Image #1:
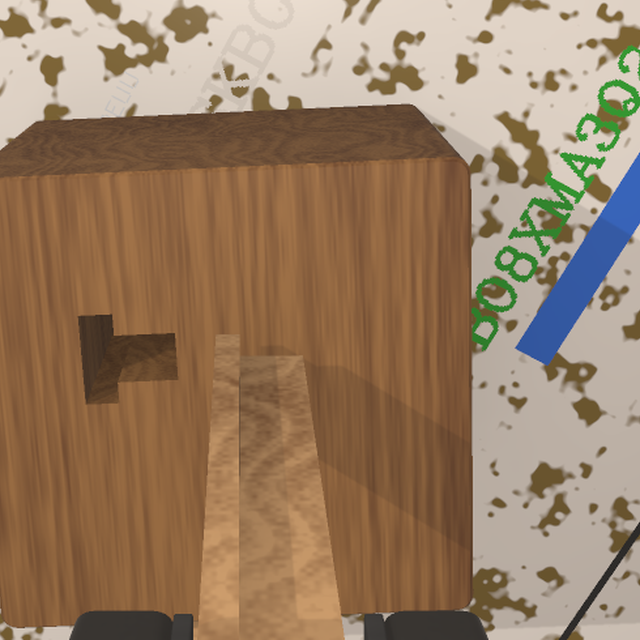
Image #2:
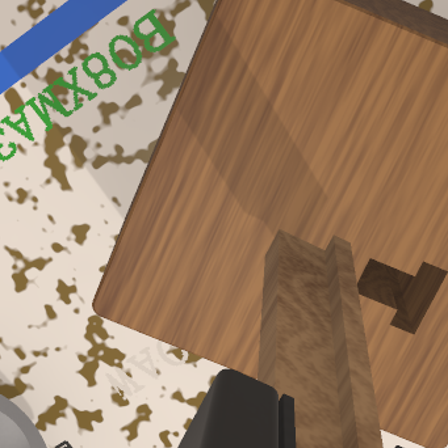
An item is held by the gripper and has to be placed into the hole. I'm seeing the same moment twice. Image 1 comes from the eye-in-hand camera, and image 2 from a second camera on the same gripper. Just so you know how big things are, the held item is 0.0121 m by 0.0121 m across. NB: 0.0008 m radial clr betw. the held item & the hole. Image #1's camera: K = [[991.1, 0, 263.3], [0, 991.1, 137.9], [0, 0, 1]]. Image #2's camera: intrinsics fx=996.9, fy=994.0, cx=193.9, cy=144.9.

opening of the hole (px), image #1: (129, 358)
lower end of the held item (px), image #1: (259, 374)
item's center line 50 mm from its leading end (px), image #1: (270, 617)
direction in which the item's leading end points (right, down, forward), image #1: [-0.02, -0.20, 0.98]
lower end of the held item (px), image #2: (303, 256)
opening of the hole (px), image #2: (396, 289)
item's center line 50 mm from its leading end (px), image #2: (308, 407)
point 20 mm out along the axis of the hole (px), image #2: (411, 341)
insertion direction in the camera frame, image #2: [0.07, -0.29, 0.96]
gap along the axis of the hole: 5.2 mm
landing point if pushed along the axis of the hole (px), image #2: (302, 245)
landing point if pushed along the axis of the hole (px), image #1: (259, 359)
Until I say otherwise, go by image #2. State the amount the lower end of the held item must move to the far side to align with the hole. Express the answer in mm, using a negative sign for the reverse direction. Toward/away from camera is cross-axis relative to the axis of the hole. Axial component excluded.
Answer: 11.5
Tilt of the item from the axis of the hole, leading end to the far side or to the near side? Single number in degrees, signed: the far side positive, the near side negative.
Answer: 1
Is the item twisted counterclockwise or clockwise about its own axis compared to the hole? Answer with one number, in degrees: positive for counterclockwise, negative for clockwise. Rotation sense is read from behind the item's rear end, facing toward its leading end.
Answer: -3
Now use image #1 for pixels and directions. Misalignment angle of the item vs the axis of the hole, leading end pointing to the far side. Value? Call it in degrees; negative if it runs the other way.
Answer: 0
